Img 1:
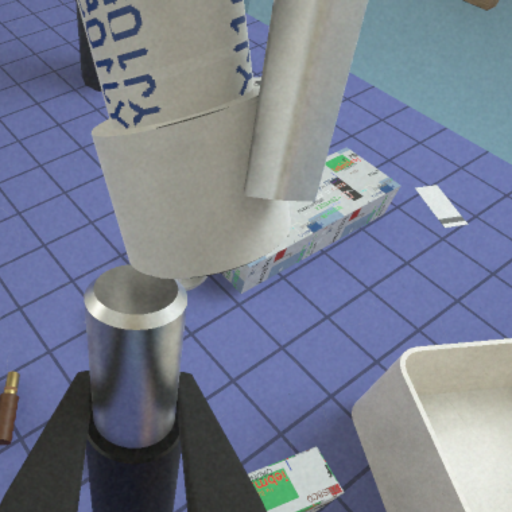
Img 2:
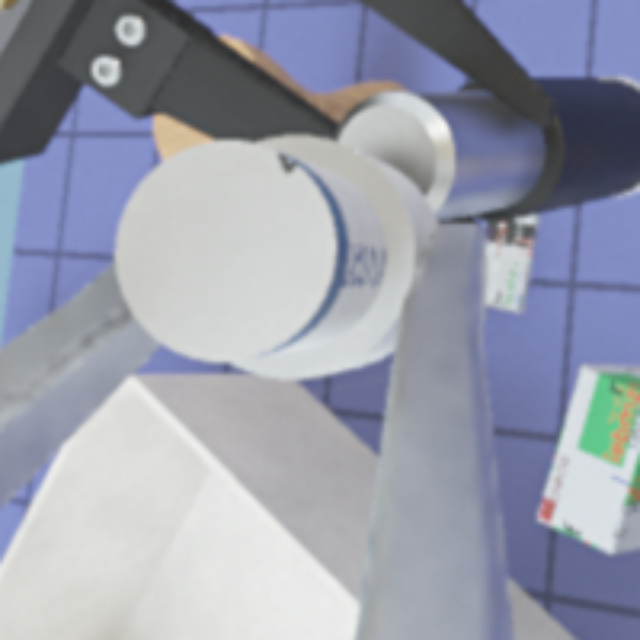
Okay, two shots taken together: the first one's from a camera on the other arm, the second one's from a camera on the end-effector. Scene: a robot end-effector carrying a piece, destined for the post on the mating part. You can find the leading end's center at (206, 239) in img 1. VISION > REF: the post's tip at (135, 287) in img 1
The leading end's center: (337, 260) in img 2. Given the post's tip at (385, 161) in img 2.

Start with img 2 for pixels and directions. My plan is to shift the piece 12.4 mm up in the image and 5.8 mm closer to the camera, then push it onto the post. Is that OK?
No. Swing the piece's tail end 5° down in the image and 17° farther from the camera, pivoting on its leading end. Then make that move, and slide it straight on.
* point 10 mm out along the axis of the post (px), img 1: (136, 240)
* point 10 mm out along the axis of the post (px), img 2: (351, 164)
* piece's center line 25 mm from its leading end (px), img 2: (290, 255)
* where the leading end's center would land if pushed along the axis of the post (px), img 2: (363, 253)
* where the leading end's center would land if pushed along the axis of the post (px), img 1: (202, 274)
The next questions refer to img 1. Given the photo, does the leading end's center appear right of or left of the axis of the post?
right
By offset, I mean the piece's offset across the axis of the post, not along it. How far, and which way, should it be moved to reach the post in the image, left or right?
12.4 mm left
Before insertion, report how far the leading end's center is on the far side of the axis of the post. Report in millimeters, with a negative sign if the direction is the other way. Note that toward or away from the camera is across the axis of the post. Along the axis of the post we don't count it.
5.9
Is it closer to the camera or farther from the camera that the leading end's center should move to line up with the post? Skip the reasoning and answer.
closer
